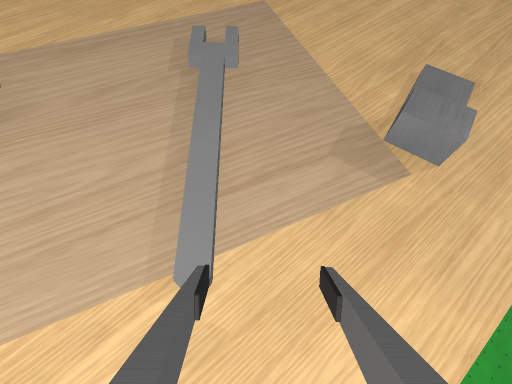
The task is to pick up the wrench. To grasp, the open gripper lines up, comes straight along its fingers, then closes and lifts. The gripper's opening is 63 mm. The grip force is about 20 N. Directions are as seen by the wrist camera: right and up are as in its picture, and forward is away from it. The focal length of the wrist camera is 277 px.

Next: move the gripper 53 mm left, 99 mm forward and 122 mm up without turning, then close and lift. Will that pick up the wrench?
Yes

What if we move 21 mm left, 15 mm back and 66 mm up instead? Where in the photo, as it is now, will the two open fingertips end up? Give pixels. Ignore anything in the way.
[163, 155] and [285, 158]

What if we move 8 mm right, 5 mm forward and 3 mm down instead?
[225, 277] and [332, 278]

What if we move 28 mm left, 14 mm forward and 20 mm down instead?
[167, 299] and [269, 300]

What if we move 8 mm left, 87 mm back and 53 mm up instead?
[122, 167] and [366, 173]

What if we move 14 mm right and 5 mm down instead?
[234, 283] and [344, 284]

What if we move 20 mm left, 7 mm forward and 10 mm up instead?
[178, 254] and [284, 256]
